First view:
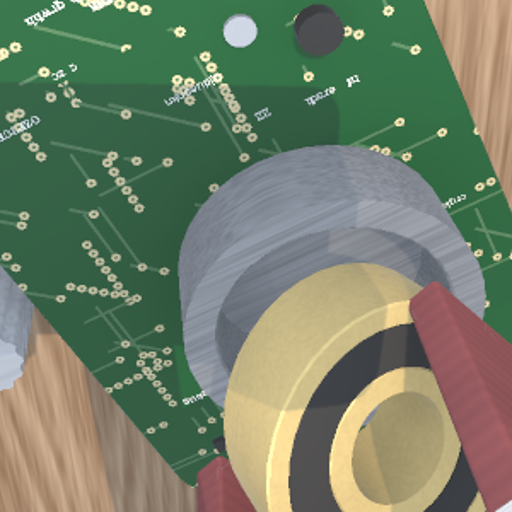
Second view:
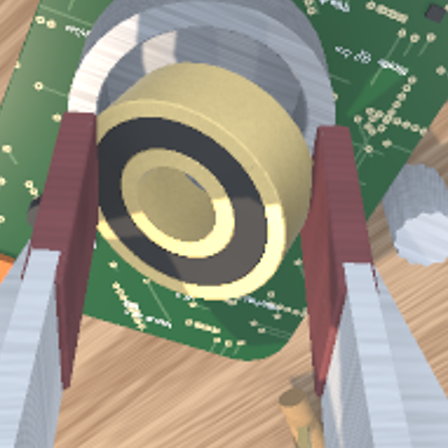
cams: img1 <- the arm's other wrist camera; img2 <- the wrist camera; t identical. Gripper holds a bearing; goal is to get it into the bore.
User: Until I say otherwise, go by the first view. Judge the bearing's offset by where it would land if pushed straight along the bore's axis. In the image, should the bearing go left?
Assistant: No
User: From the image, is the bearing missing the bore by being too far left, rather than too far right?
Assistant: Yes
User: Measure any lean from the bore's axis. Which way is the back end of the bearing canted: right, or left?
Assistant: It's canted right.
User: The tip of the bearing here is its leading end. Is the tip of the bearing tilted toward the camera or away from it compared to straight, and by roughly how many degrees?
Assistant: Away from the camera, 15°
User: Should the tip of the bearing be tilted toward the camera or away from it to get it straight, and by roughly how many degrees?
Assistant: Toward the camera, 15°
